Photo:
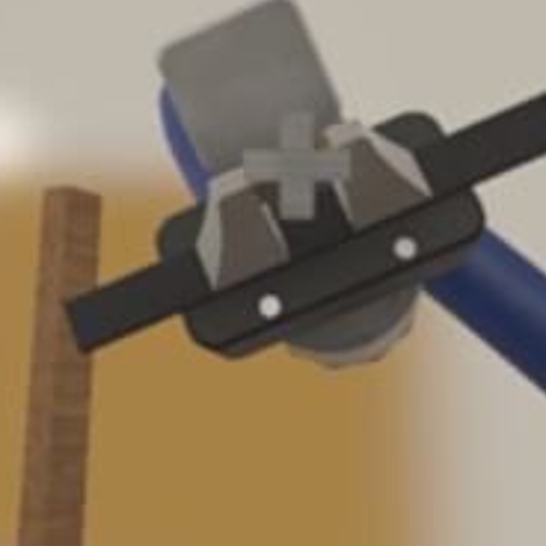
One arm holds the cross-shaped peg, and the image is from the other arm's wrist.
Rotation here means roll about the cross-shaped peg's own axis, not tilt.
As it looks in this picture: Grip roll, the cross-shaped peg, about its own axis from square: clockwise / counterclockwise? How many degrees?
24° clockwise

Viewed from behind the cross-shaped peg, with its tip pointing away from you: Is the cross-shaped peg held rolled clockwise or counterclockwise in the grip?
counterclockwise

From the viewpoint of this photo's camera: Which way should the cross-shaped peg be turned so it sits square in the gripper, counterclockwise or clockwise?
counterclockwise

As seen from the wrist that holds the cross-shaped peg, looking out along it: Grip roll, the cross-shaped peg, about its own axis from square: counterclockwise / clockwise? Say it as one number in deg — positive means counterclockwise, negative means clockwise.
24
